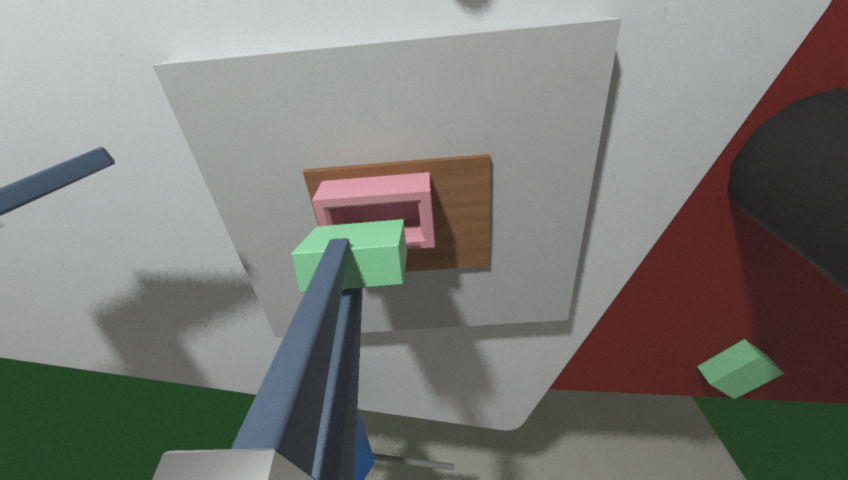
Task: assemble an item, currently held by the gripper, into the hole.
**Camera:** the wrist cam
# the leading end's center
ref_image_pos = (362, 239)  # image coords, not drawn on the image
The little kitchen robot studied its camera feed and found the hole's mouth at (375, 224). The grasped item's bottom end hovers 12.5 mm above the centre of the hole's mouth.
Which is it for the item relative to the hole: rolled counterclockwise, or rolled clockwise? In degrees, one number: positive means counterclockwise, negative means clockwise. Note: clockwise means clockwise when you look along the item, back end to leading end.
0
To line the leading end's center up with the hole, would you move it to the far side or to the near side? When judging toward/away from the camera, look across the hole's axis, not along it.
near side
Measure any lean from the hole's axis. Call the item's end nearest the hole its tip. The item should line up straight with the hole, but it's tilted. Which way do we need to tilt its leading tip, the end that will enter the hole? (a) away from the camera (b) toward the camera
b
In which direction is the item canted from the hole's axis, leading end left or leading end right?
right
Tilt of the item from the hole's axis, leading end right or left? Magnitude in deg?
right, 4°
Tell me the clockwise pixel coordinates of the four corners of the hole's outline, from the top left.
(327, 210), (418, 203), (421, 238), (336, 244)
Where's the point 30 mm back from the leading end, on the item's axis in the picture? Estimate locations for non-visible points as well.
(351, 262)
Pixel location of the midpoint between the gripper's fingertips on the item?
(347, 259)
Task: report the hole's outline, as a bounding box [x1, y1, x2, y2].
[327, 203, 421, 244]
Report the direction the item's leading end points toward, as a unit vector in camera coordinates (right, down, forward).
[0.00, -0.32, 0.95]
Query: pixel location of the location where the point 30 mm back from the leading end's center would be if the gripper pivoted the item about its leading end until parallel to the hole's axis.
(352, 279)
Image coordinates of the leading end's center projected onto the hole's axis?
(373, 238)
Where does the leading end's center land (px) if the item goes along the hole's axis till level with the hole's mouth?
(365, 225)
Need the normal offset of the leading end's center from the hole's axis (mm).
5.1 mm
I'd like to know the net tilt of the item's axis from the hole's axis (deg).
16°
